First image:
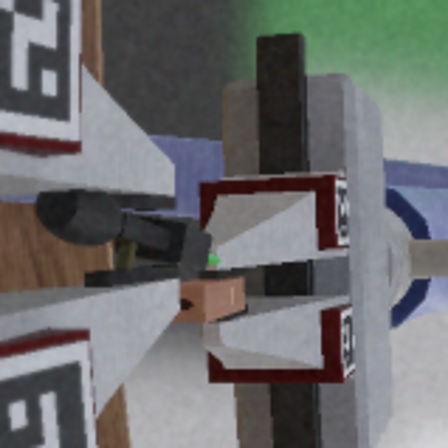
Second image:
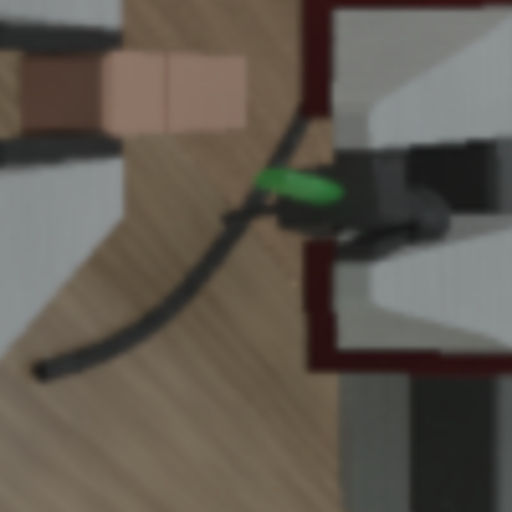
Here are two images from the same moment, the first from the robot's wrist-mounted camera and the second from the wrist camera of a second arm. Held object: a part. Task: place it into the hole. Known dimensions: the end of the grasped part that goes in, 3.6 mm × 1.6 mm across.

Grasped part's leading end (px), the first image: (210, 259)
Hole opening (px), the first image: (181, 304)
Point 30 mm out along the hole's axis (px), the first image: (103, 324)
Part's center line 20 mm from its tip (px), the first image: (161, 242)
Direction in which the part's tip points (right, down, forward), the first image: [0.15, 0.15, 0.98]
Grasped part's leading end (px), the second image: (271, 177)
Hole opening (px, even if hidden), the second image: (203, 92)
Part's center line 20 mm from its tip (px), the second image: (345, 199)
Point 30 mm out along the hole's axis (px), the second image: (328, 91)
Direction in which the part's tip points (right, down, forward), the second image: [-0.24, -0.15, -0.96]
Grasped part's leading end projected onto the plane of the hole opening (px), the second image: (266, 178)
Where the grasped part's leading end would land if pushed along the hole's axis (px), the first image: (212, 259)
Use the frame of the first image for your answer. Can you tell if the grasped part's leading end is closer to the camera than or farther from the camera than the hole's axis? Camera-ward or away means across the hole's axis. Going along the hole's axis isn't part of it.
Closer
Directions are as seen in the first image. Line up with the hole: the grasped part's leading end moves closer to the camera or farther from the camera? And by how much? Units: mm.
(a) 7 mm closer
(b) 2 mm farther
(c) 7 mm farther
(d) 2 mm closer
c
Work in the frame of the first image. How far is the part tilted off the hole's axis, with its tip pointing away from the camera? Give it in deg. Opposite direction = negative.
0
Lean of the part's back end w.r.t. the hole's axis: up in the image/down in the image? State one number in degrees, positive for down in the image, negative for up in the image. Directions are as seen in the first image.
-9
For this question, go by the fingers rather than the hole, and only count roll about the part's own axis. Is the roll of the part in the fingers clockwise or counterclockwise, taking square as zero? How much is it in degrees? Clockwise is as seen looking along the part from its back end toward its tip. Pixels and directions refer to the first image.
Unclear from this view: somewhere between 31 degrees clockwise and 1 degree counterclockwise. A closer look or another angle would help.
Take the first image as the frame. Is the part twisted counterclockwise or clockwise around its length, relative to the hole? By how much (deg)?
Hard to tell from this view: somewhere between 27 degrees clockwise and 5 degrees counterclockwise. I'd look again from closer, or from another side.
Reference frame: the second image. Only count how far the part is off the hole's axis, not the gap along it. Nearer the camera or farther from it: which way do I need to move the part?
Farther from it.
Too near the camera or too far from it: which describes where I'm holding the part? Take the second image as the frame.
Too near the camera.
